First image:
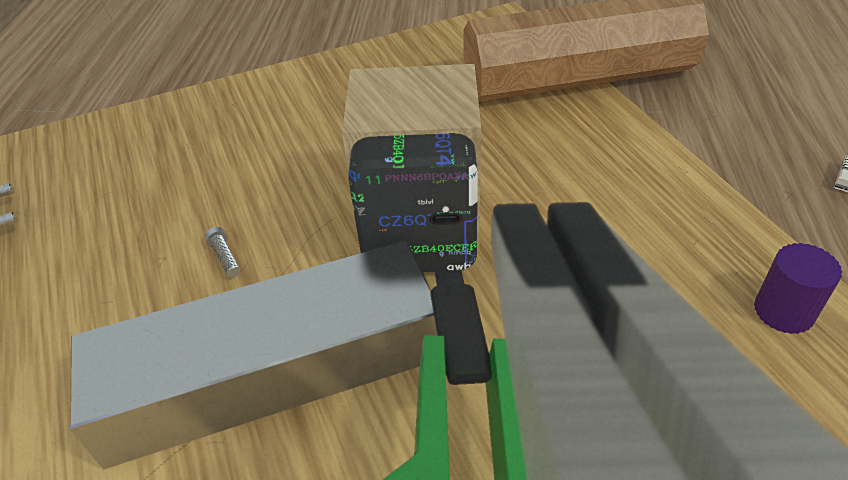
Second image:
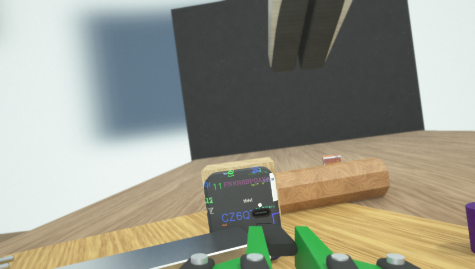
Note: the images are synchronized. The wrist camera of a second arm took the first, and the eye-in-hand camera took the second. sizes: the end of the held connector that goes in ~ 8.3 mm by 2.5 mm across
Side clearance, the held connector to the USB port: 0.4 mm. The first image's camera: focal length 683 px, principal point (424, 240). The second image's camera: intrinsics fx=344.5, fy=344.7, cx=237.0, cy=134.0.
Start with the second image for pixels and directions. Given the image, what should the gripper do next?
Swing the held connector's tail end 7° left, pivoting on its tip. Twist it 8° counterclockwise, as seen from its tail end. Shift the held connector 0.10 cm up in the image. Then guide it straight in.
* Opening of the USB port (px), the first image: (445, 218)
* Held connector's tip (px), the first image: (448, 272)
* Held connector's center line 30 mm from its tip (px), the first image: (465, 354)
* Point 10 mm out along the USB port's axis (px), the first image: (446, 241)
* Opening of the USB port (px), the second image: (261, 212)
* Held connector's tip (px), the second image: (264, 225)
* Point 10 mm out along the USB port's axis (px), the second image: (262, 217)
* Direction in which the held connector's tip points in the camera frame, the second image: [-0.11, 0.02, 0.99]
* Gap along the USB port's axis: 2.21 cm
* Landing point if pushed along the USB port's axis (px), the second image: (261, 214)
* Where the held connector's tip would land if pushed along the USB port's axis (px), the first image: (446, 221)

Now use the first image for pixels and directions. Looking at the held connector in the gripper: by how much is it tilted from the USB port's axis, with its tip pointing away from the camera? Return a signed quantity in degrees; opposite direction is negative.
1
